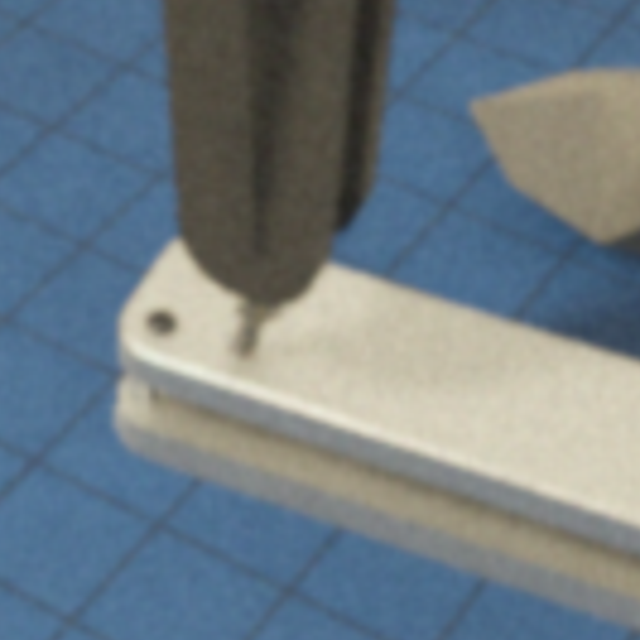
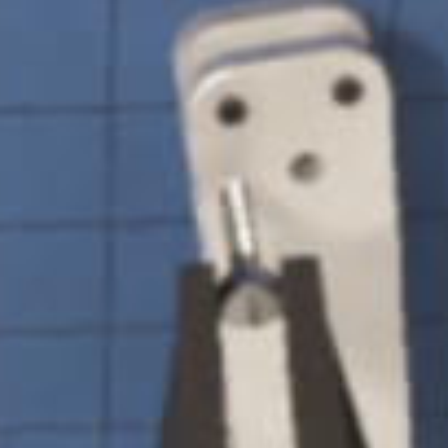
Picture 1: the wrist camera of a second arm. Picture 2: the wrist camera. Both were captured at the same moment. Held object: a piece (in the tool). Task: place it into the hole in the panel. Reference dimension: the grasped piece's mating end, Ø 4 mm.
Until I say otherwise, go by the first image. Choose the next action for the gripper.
Swing the piece's tail end 6.4 degrees left and 4.8 degrees to the far side, pivoting on its tip. Shift the piece 3 mm right and 10 mm to the far side. Then slide it straight in.
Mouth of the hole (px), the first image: [268, 308]
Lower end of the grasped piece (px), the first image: [241, 348]
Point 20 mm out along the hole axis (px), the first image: [279, 181]
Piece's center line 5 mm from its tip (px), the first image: [248, 321]
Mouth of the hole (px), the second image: [306, 168]
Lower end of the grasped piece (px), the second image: [232, 192]
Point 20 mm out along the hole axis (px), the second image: [335, 253]
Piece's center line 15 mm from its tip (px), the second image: [245, 269]
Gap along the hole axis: 2 mm
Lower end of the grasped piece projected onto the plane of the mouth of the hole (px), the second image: [230, 184]
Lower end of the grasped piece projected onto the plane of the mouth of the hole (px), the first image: [240, 359]
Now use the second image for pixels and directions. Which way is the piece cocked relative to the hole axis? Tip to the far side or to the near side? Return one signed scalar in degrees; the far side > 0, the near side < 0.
-7.2
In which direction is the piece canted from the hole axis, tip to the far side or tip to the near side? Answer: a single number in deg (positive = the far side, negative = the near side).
-7.2
